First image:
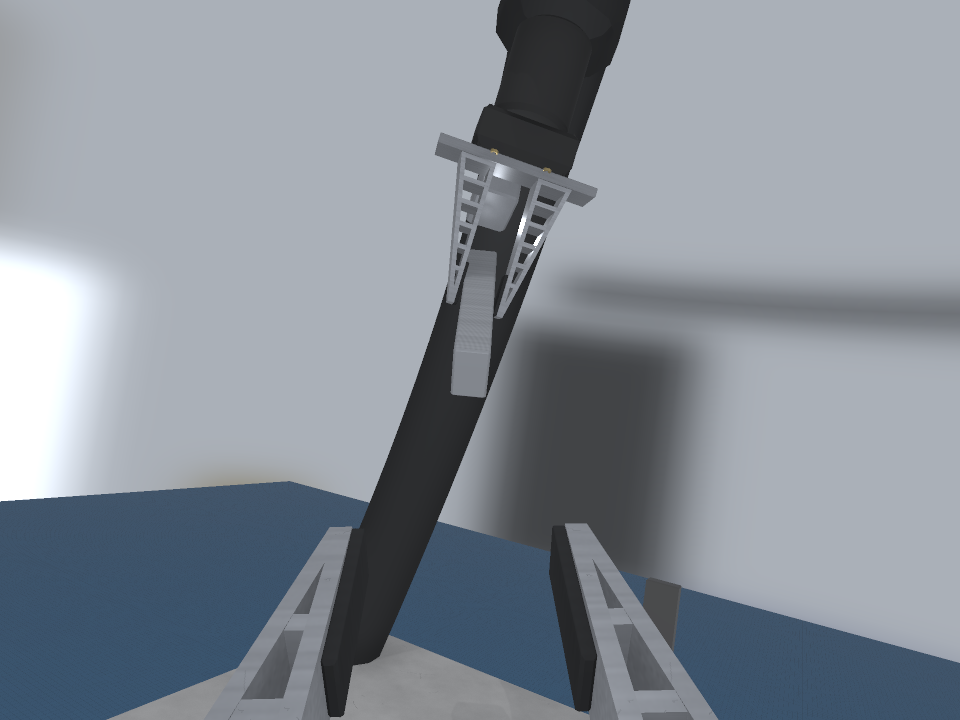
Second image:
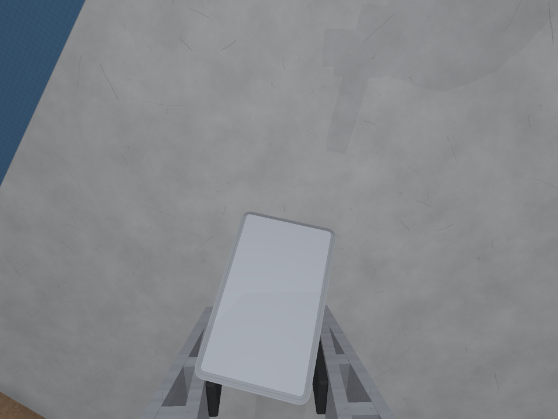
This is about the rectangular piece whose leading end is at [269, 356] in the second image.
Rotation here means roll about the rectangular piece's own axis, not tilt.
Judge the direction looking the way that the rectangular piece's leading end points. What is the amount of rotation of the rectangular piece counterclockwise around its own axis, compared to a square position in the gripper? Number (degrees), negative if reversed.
-14
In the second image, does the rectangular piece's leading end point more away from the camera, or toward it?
away
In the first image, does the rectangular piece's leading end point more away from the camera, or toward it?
toward
